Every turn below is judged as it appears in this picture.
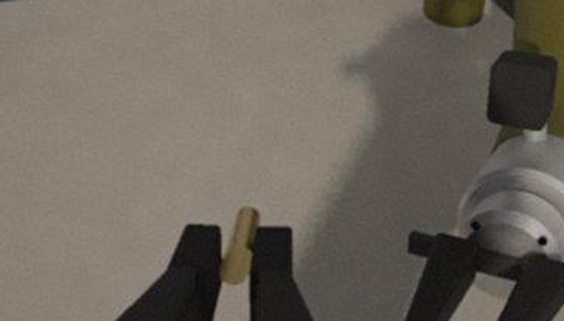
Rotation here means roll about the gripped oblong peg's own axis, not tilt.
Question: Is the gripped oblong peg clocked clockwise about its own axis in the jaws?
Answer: Yes
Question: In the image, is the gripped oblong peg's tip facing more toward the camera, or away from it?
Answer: Away
